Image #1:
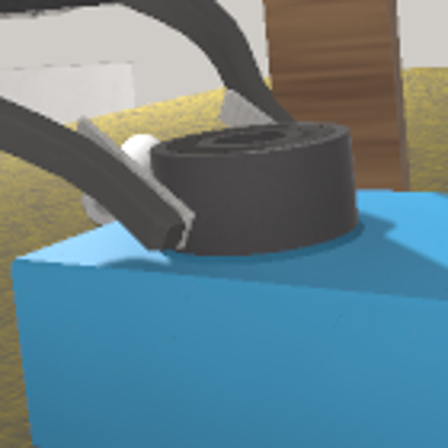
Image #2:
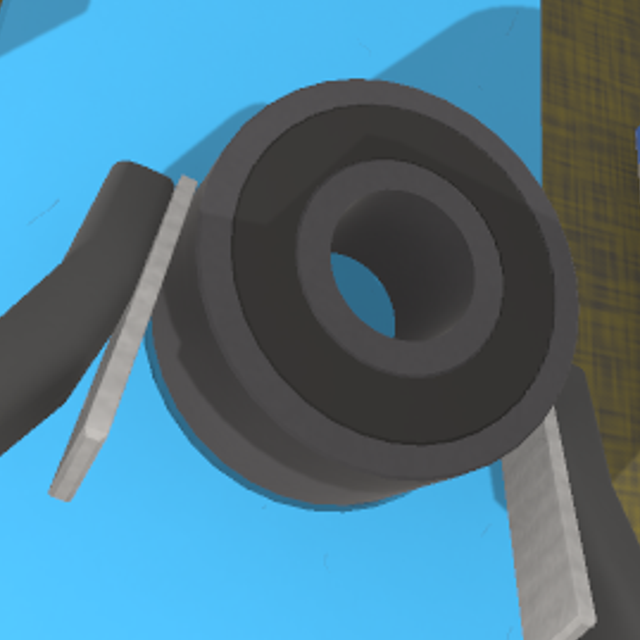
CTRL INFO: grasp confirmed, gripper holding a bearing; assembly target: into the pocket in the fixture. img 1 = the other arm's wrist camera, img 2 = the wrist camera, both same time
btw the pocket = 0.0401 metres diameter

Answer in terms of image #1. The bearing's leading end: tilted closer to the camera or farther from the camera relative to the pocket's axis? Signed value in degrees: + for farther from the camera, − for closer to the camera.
0

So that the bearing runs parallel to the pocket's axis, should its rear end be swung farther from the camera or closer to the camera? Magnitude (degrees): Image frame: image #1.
0°

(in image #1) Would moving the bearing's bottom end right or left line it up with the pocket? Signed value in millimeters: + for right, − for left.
0.2
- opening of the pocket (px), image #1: (260, 234)
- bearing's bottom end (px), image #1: (258, 228)
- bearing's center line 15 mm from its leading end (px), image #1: (251, 153)
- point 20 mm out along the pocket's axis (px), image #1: (251, 133)
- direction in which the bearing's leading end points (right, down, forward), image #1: [0.10, 0.99, 0.10]
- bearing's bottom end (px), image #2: (333, 317)
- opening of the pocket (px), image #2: (330, 317)
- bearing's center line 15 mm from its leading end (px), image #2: (391, 273)
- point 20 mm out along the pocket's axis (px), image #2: (410, 255)
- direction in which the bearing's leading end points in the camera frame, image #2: [-0.42, 0.38, 0.82]
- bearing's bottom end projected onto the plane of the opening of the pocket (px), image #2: (329, 320)
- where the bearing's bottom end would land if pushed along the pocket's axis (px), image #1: (259, 233)
